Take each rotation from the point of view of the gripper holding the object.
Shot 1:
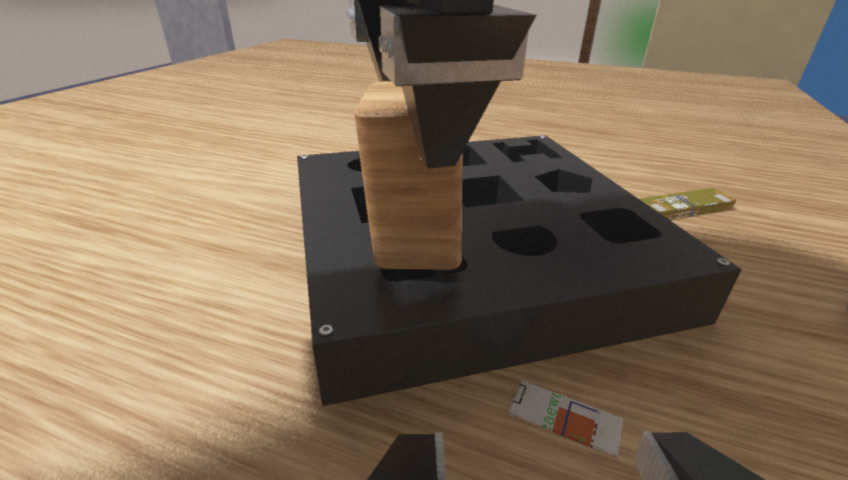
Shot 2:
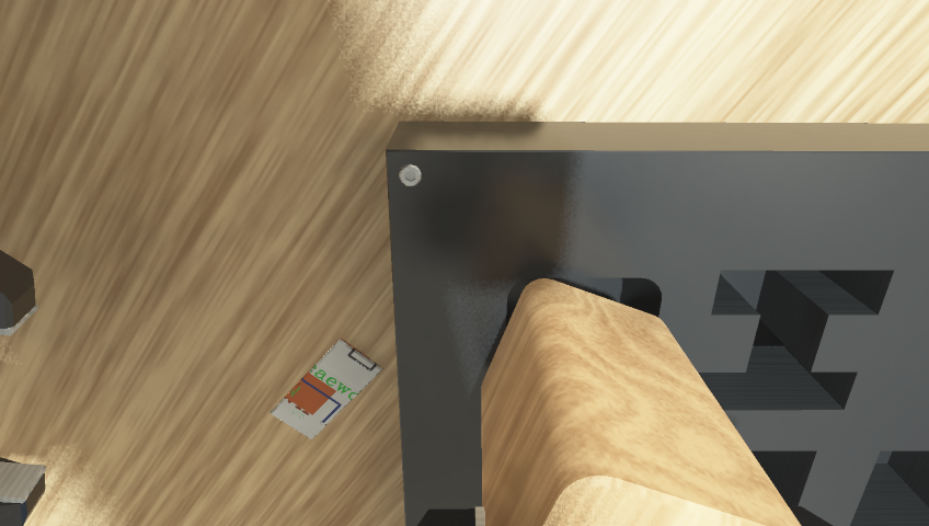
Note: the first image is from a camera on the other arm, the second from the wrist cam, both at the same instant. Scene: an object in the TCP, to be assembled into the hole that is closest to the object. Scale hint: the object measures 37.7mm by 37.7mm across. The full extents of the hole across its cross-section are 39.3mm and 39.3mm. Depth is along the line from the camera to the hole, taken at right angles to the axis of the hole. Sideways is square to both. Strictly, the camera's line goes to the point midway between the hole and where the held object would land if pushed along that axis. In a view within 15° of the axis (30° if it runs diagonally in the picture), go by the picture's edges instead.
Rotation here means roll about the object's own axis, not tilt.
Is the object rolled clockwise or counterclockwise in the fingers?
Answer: clockwise
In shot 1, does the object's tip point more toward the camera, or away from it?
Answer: away
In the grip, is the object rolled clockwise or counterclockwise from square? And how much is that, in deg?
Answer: clockwise, 20 degrees
